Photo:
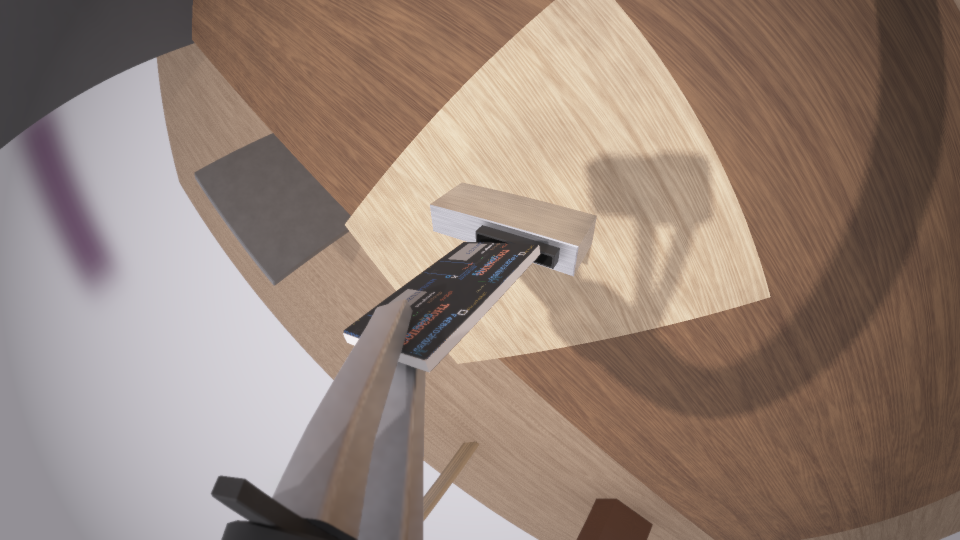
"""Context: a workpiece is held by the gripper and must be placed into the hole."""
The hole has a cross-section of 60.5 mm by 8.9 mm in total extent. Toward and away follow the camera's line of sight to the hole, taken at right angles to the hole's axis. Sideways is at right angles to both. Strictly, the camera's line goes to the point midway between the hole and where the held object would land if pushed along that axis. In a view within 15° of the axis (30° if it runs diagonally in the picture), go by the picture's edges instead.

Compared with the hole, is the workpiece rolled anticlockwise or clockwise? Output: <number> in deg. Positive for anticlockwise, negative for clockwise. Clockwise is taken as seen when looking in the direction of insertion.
15

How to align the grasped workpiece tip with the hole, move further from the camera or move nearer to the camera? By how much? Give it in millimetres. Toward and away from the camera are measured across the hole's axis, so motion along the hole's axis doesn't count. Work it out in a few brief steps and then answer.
Leading end at [499, 247], hole at [512, 249]
Gap along the axis ≈ 10.3 mm
Pushed straight in, it lands at [506, 240]
Its miss has a component of 2.9 px nearer to the camera
Scale that way ≈ 1.02 px/mm
Offset = 2.9 / 1.02 = 2.8 mm
Answer: 2.8 mm further

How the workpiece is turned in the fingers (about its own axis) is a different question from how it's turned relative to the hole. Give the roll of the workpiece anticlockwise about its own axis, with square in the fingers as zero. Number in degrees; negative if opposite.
-4

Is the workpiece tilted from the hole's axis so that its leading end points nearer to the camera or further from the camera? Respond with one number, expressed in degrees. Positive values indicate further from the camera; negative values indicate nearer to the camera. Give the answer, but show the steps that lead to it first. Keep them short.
Leading end at [499, 247]
50 mm back along its center line: [459, 282]
If it were straight, that would be at [459, 290]
The difference has a component of 5.3 px nearer to the camera
At about 1.0 px/mm, that's 5.3 / 1.0 = 5.3 mm
Its back end leans asin(5.3 / 50) = 6° that way, so its leading end points further from the camera
Answer: 6

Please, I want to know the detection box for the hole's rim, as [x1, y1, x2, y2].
[476, 233, 552, 267]

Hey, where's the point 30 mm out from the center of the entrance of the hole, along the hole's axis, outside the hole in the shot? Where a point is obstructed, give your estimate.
[492, 273]

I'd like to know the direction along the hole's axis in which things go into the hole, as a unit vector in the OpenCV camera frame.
[0.53, -0.55, 0.65]

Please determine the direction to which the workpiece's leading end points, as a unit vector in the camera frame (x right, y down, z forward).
[0.52, -0.45, 0.72]
